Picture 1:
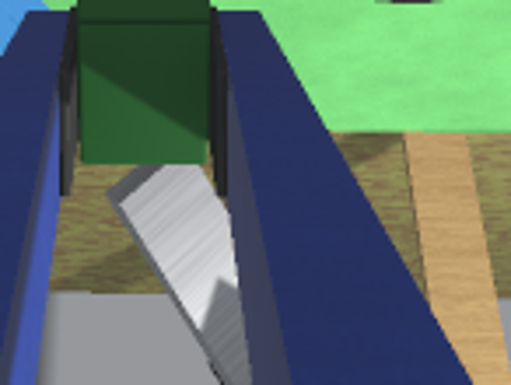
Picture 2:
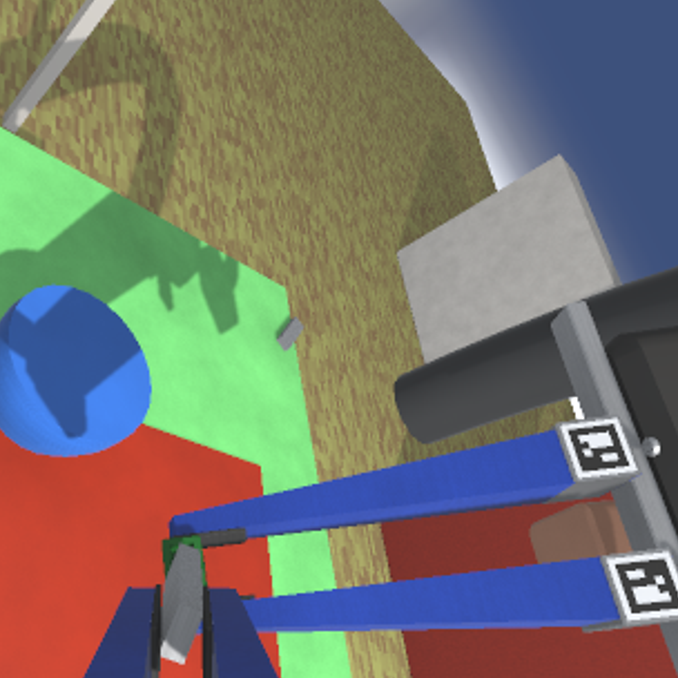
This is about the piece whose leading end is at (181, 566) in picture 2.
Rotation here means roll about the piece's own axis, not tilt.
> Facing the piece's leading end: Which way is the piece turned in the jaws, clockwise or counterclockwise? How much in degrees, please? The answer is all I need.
Counterclockwise, 20°
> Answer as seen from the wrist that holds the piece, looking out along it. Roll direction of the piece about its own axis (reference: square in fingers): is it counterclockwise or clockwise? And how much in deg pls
Clockwise, 20°
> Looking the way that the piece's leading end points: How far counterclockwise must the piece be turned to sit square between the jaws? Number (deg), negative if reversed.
20
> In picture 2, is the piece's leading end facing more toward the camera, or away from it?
Away
